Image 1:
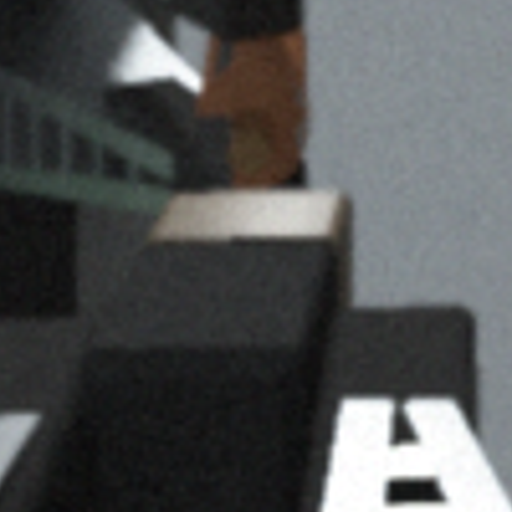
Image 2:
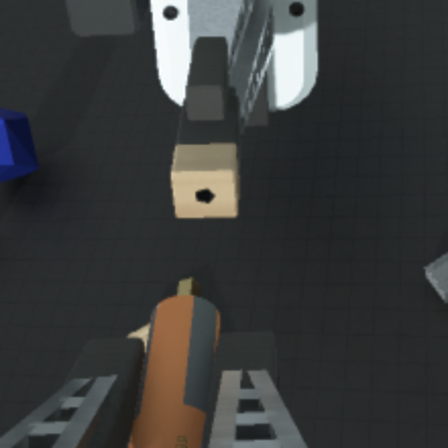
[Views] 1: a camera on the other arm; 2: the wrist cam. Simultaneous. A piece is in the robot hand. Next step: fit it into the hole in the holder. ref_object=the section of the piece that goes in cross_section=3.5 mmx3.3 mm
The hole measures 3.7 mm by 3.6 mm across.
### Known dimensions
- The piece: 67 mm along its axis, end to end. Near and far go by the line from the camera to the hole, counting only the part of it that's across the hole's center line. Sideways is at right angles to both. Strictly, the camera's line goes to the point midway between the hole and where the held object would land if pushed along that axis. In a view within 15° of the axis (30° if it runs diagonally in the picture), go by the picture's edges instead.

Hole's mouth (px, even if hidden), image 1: [262, 285]
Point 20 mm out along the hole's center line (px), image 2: [195, 283]
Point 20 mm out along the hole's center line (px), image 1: [304, 176]
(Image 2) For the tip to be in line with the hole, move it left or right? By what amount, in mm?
Right, 1 mm
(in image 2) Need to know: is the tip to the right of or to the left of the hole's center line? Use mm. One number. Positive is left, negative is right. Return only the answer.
1
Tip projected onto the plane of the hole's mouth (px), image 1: [189, 281]
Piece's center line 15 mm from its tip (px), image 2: [180, 364]
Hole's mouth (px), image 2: [204, 196]
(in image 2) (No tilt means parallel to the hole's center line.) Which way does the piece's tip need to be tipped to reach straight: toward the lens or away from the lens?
Toward the lens, by 8°.
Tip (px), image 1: [250, 153]
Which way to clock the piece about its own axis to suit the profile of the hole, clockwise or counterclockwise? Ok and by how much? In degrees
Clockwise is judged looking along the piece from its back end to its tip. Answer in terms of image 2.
0 degrees
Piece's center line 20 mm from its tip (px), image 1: [254, 82]
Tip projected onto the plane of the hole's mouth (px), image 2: [201, 177]
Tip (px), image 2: [189, 286]
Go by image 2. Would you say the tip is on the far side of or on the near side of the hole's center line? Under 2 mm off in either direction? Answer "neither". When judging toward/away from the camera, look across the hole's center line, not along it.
Near side
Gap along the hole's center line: 24 mm
